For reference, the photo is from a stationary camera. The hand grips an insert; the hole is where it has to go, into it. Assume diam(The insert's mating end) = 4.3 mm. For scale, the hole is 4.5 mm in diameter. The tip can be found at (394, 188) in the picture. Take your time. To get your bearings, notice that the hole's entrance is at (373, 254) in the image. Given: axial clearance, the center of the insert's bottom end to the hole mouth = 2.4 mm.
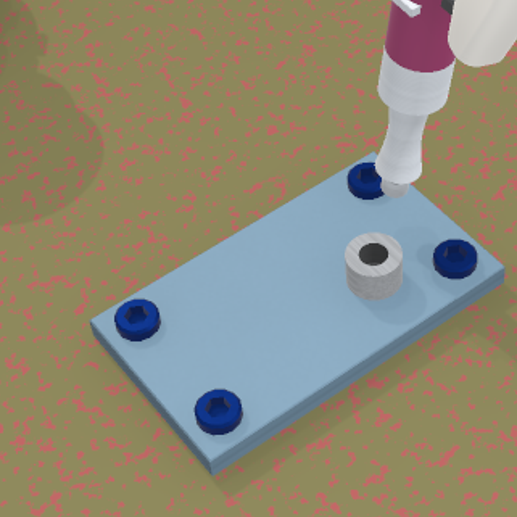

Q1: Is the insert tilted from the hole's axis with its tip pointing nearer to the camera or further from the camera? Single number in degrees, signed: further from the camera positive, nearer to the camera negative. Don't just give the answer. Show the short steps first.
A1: If it were straight, the insert would be seen about 43° from end-on
It's seen about 44° from end-on
Its rear end leans 44 - 43 = 1° further from the camera, so its tip points nearer to the camera
=> -1
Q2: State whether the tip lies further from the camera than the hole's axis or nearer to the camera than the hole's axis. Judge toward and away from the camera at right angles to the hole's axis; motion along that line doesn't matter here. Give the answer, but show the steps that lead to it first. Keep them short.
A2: Tip at (394, 188), hole at (373, 254)
Gap along the axis ≈ 2.4 mm
Pushed straight in, it lands at (394, 198)
Its miss has a component of 55.2 px further from the camera
Scale that way ≈ 4.88 px/mm
Offset = 55.2 / 4.88 = 11.3 mm
=> further
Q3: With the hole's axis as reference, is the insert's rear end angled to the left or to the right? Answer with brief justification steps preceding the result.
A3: Tip at (394, 188)
30 mm back along its center line: (422, 40)
If it were straight, that would be at (392, 42)
The difference has a component of 29.9 px to the right
At about 7.17 px/mm, that's 29.9 / 7.17 = 4.2 mm
Its rear end leans asin(4.2 / 30) = 8° that way, so its tip points to the left
=> right
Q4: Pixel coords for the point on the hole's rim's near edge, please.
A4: (373, 265)
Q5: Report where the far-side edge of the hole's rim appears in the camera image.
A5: (373, 242)
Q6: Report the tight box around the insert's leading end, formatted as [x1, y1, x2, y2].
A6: [380, 178, 408, 198]
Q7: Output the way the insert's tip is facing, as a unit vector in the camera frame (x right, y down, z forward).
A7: [-0.10, 0.66, 0.75]
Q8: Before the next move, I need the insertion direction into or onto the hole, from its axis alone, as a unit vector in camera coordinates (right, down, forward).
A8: [0.04, 0.65, 0.76]
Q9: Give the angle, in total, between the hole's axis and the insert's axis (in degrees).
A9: 8 degrees
